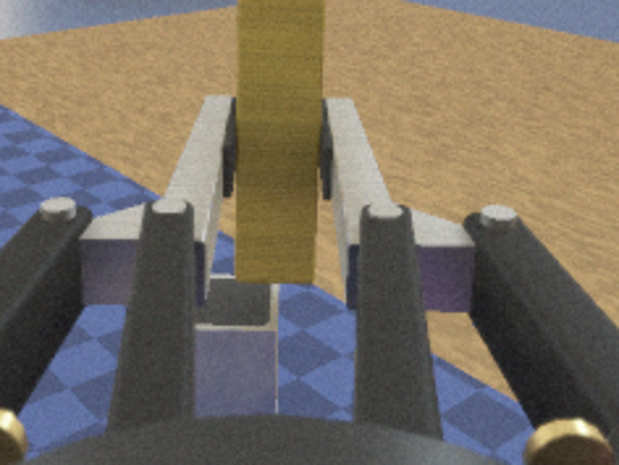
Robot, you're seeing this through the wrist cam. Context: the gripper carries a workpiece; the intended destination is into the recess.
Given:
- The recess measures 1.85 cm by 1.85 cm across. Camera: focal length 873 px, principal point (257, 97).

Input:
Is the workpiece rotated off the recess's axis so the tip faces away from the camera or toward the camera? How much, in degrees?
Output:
1.3 degrees toward
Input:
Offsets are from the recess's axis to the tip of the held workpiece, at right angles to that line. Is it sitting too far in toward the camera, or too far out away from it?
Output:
Too far out away from it
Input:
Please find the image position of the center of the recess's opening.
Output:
(225, 300)
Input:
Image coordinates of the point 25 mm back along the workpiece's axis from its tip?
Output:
(277, 151)
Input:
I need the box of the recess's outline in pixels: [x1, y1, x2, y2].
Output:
[173, 277, 271, 326]
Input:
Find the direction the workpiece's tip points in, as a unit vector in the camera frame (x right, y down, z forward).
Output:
[-0.02, 0.96, 0.27]
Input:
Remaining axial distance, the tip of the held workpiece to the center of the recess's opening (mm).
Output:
6.2 mm
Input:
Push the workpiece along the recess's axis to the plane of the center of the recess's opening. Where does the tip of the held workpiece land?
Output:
(274, 295)
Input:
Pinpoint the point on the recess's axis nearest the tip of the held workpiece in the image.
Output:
(224, 273)
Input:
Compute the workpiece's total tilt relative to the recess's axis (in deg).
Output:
1.4
